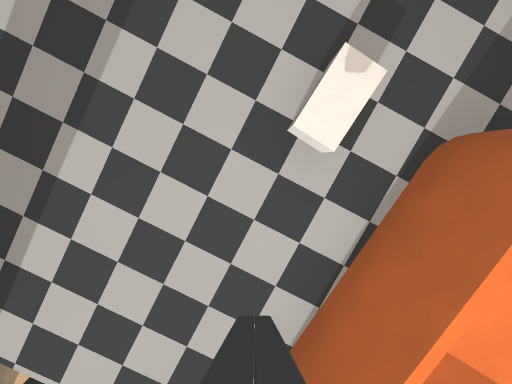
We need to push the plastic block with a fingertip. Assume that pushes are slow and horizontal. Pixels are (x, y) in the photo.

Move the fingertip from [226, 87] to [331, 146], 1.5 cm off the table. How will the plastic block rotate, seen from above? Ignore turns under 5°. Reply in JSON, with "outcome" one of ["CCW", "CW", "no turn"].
{"outcome": "CCW"}
